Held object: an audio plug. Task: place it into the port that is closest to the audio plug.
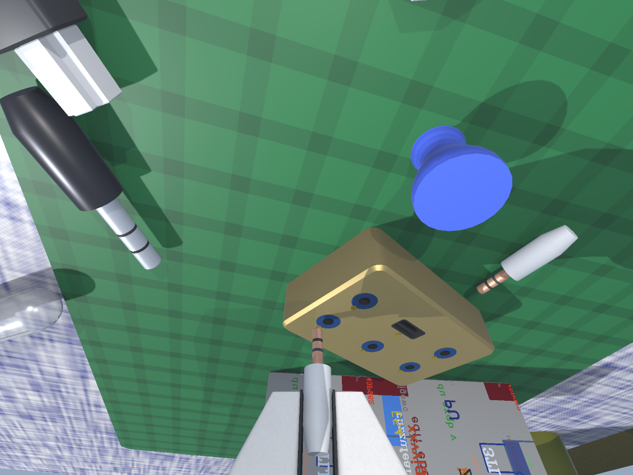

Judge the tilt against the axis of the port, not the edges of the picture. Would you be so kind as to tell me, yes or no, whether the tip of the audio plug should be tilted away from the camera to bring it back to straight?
Yes
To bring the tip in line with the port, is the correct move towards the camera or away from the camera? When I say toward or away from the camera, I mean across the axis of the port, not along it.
Away
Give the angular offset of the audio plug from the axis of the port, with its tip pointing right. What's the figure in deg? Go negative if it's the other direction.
-1
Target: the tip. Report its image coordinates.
(317, 329)
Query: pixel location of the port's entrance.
(328, 321)
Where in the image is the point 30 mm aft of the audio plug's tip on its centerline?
(317, 424)
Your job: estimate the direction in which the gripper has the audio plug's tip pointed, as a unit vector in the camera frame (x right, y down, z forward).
[0.00, -0.71, 0.71]
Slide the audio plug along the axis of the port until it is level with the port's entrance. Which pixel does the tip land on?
(317, 319)
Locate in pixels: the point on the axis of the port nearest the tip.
(328, 331)
